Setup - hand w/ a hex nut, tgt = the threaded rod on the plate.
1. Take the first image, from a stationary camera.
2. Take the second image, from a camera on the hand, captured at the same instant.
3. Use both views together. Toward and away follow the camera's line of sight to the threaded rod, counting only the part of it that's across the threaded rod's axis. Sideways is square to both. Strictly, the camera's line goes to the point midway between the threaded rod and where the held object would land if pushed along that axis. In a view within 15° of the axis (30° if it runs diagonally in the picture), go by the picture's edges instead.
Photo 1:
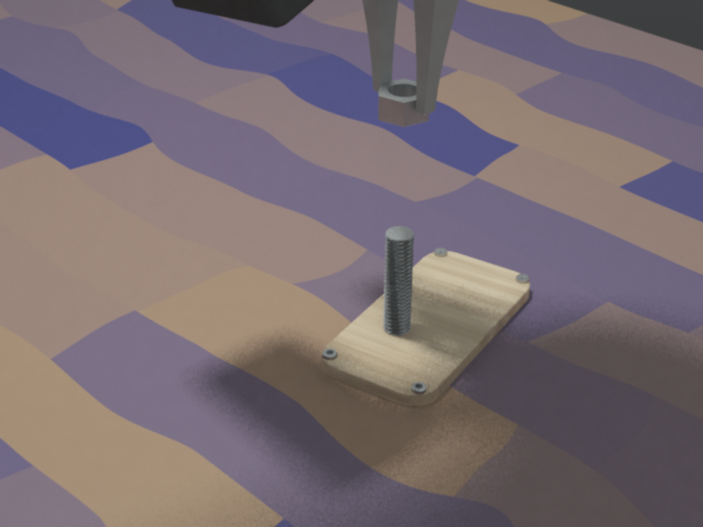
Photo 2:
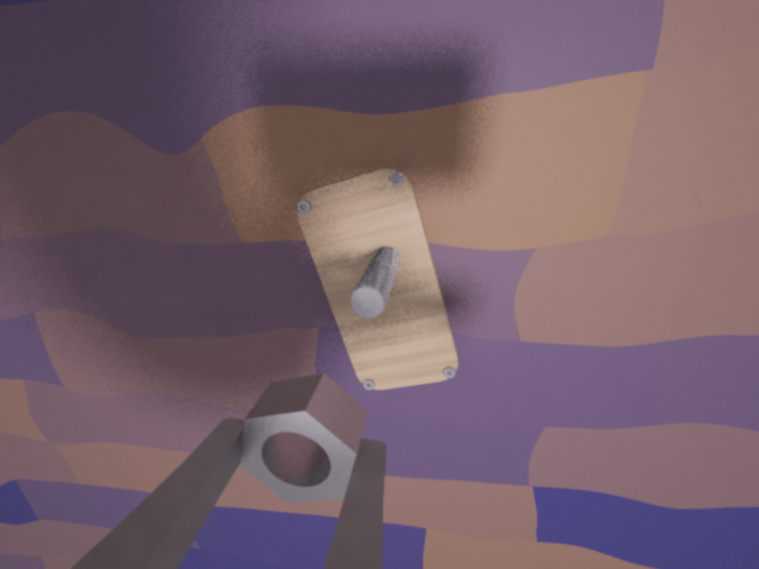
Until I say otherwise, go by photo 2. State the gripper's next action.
It's lined up and straight, so push it straight on.
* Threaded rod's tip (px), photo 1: [399, 232]
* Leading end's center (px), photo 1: [403, 114]
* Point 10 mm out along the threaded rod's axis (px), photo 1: [400, 211]
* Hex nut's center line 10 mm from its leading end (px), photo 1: [404, 90]
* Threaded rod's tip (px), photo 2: [367, 303]
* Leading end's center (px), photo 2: [315, 417]
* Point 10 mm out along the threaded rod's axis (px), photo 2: [360, 317]
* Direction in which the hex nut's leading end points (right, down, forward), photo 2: [0.16, -0.37, 0.92]
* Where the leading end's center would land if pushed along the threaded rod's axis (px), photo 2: [367, 302]
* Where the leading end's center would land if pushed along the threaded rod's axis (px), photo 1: [399, 232]
